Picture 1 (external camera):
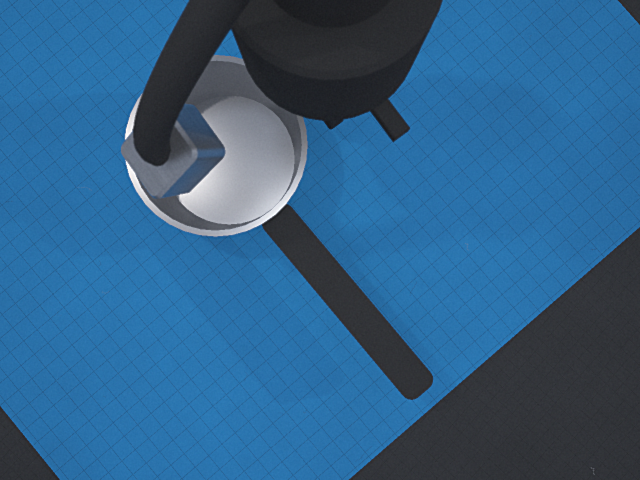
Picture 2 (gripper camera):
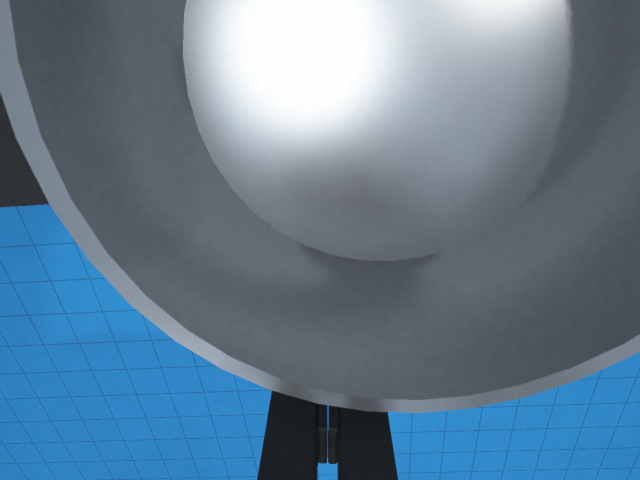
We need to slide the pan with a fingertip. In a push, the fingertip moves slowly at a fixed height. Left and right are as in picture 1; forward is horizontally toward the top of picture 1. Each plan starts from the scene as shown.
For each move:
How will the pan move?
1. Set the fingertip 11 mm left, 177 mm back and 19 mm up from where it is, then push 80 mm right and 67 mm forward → It slides, and turns counterclockwise by about 30° (seen from above).
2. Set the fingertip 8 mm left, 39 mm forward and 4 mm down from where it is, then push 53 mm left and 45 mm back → It slides, and turns counterclockwise by about 15° (seen from above).
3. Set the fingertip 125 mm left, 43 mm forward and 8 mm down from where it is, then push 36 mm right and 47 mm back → It slides along with almost no turn.
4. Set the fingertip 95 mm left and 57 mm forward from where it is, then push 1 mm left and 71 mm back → It slides, and turns counterclockwise by about 20° (seen from above).
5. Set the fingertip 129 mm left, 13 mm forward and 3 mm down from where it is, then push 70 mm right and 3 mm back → It slides, and turns clockwise by about 35° (seen from above).
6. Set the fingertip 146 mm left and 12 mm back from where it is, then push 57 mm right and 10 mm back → It slides, and turns clockwise by about 5° (seen from above).
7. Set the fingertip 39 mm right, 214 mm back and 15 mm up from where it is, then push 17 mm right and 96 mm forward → It slides, and turns counterclockwise by about 25° (seen from above).
